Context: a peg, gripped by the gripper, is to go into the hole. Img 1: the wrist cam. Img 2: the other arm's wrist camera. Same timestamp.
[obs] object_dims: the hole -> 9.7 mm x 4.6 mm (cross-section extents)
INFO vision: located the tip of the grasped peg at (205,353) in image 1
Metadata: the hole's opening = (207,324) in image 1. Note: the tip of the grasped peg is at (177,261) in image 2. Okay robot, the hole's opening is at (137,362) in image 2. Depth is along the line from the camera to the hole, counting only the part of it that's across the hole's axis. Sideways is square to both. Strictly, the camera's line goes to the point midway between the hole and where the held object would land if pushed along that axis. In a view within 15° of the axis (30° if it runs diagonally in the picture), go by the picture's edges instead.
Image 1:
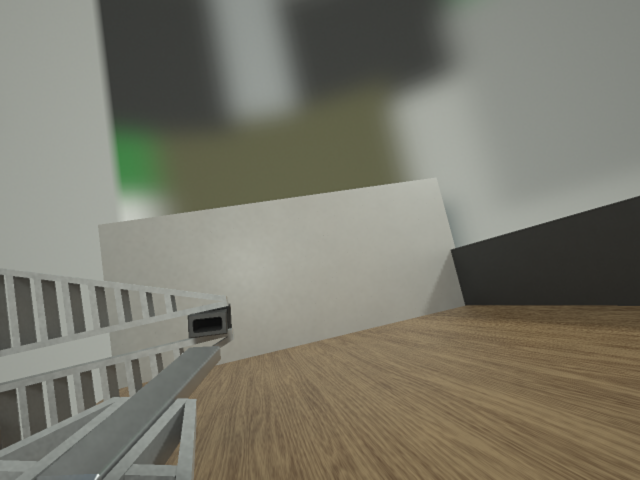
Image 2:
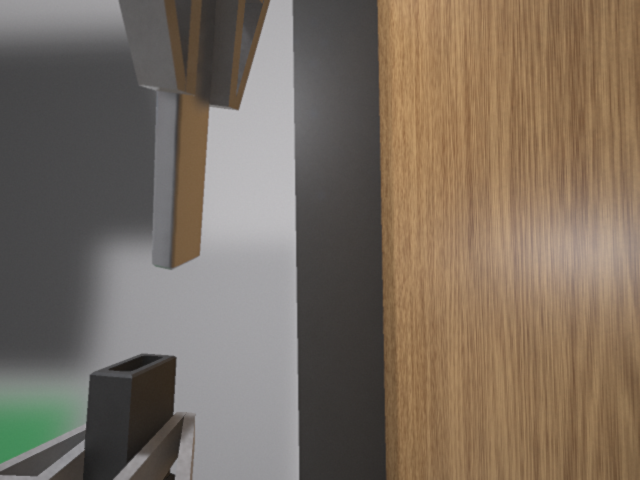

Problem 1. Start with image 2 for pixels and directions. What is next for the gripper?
Swing the peg's tail end 19 degrees farther from the camera, pivoting on its leading end. Shift the peg 5.5 mm left and 3.6 mm farther from the camera. Then push it straight in.
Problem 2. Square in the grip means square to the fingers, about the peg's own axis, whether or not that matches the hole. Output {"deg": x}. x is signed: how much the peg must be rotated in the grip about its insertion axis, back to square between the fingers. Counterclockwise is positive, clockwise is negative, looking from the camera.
{"deg": -4}
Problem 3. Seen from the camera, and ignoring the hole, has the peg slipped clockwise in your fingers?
No
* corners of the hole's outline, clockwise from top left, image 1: (192,319), (222,316), (222,329), (193,333)
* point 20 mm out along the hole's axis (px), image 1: (203,330)
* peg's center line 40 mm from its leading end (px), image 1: (118,440)
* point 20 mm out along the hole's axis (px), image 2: (144,252)
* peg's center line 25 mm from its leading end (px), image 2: (184,118)
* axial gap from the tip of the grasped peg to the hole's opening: 18.5 mm
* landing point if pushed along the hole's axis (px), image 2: (171,365)
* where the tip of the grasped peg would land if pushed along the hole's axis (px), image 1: (209,344)
